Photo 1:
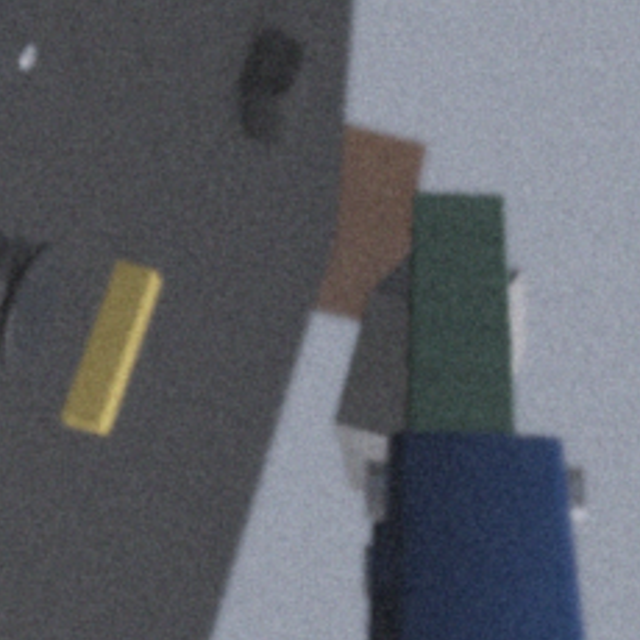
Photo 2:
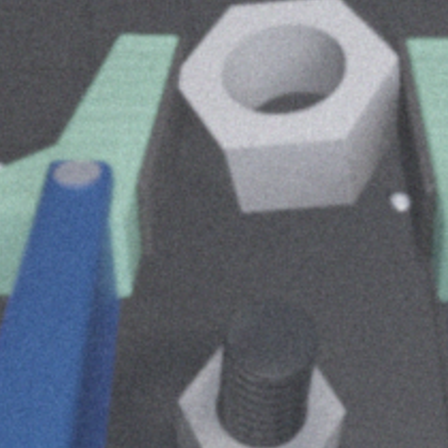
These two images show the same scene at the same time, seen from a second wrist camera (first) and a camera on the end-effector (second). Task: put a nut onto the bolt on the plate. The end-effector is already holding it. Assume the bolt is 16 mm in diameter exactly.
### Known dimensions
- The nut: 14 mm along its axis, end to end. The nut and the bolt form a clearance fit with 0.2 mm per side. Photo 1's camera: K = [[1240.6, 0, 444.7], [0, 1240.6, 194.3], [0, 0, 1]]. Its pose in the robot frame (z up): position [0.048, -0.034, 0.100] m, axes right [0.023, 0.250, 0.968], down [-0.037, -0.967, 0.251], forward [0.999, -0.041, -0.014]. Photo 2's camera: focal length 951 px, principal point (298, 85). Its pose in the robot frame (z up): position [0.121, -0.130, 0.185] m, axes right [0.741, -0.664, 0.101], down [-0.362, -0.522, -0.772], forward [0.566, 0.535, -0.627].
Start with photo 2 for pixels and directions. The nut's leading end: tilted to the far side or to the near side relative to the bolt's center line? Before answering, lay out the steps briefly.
Leading end at (296, 134)
10 mm back along its center line: (287, 86)
If it were straight, that would be at (304, 79)
The difference has a component of 7.3 px to the near side
At about 4.68 px/mm, that's 7.3 / 4.68 = 1.6 mm
Its tail end leans asin(1.6 / 10) = 9° that way, so its leading end points to the far side
=> Far side
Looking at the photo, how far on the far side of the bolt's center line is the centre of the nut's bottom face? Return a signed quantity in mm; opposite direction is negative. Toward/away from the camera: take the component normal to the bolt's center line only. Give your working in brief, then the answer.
Photo 2: leading end at (296, 134), bolt at (271, 335)
Photo 1: leading end at (382, 365), bolt at (37, 309)
Let g be the gap along the axis, d the offset away from photo 2's camera, and s the offset to the right in photo 2
s ≈ -0.3 mm
In photo 2 it looks 27.6 mm out along the axis: 0.59 g + 0.81 d = 27.6
In photo 1 it looks 39.3 mm out along the axis: 0.96 g + 0.17 d + 0.24 s = 39.3
Solving: g = 40.2 mm, d = 4.8 mm
=> 4.8
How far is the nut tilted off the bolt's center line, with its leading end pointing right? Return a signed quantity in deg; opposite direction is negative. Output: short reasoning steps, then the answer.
Leading end at (296, 134)
10 mm back along its center line: (287, 86)
If it were straight, that would be at (304, 79)
The difference has a component of 15.4 px left
At about 7.48 px/mm, that's 15.4 / 7.48 = 2.1 mm
Its tail end leans asin(2.1 / 10) = 12° that way, so its leading end points right
=> 12
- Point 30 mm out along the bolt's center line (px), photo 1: (286, 375)
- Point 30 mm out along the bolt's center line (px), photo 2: (289, 209)
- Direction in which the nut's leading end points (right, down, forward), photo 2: [0.12, 0.68, 0.73]
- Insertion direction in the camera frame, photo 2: [-0.10, 0.77, 0.63]
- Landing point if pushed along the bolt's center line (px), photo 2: (272, 313)
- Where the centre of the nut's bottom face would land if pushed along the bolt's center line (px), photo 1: (53, 279)
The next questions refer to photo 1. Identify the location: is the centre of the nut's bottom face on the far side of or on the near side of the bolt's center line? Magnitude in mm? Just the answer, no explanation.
Far side, 2.4 mm
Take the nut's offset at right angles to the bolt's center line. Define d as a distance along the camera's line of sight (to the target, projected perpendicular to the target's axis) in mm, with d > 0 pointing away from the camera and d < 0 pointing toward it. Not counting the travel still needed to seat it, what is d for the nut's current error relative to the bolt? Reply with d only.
2.4
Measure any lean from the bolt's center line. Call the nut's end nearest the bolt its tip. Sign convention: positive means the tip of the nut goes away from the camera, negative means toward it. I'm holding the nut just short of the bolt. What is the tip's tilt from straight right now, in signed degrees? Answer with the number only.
15
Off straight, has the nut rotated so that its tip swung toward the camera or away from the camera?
Away from the camera
